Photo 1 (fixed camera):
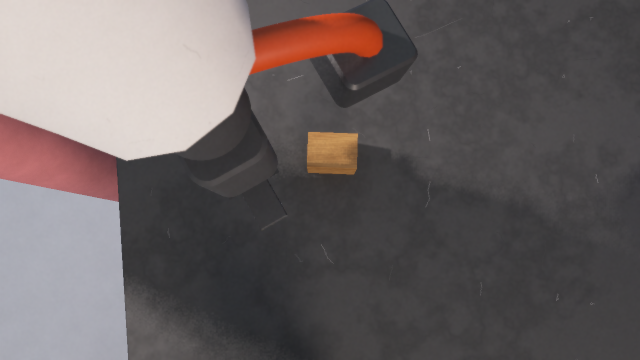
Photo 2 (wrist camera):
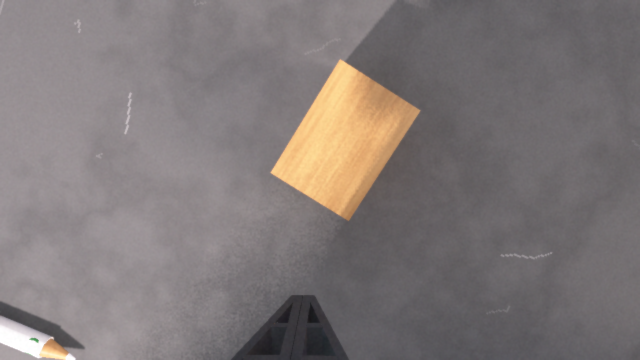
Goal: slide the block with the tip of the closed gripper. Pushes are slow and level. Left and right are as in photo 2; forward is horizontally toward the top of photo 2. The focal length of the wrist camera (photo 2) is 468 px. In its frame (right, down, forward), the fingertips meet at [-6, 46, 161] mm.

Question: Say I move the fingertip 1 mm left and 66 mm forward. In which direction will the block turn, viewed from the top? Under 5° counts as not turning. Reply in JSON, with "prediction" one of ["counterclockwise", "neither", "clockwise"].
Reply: {"prediction": "clockwise"}

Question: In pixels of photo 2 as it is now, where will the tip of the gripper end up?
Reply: [300, 119]
